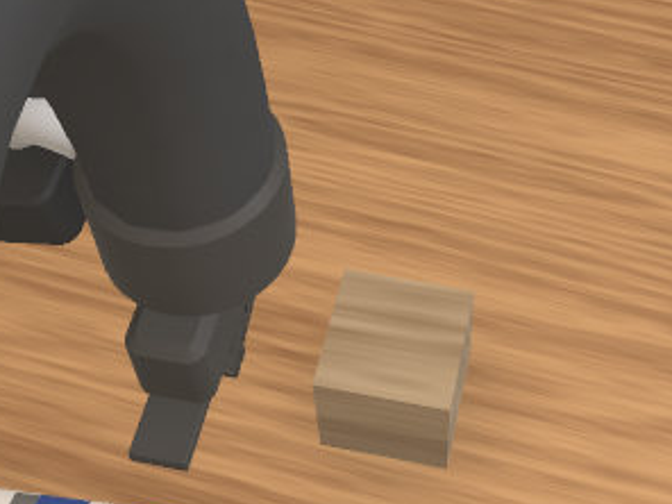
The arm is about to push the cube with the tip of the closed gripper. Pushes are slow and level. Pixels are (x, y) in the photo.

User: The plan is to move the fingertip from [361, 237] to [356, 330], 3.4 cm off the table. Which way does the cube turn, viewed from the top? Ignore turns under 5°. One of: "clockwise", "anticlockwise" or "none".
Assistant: anticlockwise
